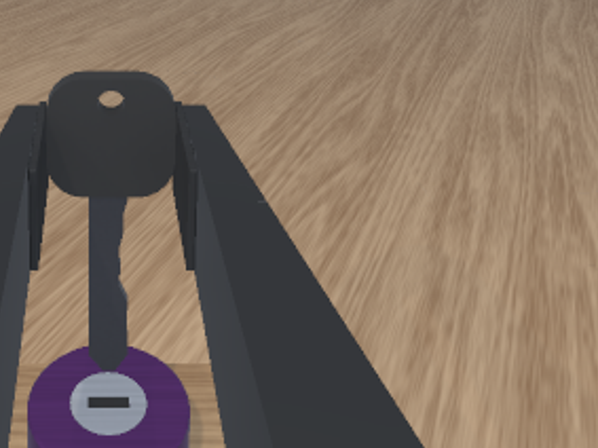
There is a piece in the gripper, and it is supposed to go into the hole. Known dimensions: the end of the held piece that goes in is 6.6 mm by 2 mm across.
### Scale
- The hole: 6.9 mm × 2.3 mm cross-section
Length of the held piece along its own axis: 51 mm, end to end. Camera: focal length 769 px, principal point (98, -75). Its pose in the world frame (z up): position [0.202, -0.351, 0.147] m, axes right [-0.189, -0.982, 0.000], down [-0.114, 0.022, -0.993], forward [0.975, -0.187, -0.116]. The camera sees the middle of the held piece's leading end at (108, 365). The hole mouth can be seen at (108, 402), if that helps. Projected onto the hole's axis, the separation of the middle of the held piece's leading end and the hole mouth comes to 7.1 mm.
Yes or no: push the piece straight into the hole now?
Yes. It's lined up and straight, so slide it straight in.
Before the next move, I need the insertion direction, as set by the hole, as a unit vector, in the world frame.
[0.10, -0.02, -1.00]
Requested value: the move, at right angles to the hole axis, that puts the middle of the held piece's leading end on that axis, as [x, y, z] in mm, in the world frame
[0.0, 0.0, 0.0]
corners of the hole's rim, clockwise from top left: (87, 396), (129, 396), (129, 408), (87, 408)
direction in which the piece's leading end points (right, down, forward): [0.00, 0.98, 0.22]
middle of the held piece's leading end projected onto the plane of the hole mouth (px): (108, 402)
